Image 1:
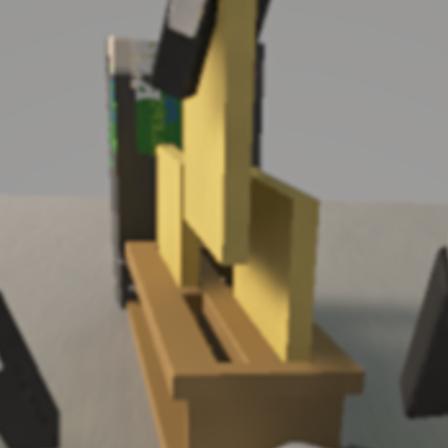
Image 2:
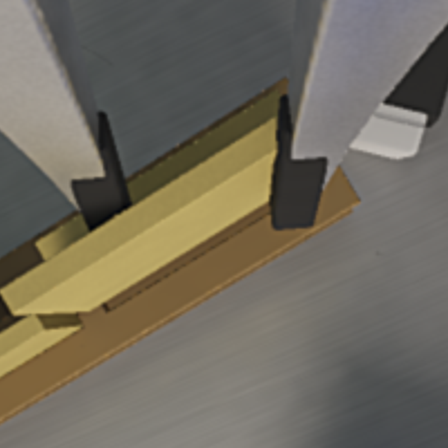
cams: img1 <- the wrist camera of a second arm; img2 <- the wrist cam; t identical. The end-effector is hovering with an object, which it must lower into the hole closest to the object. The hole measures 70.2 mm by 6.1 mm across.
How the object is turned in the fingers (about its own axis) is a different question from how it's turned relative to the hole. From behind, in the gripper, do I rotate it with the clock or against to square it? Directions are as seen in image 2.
with
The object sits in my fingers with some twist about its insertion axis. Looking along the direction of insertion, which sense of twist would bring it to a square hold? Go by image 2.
Clockwise
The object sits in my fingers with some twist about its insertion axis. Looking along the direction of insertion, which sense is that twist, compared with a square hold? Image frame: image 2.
Counterclockwise
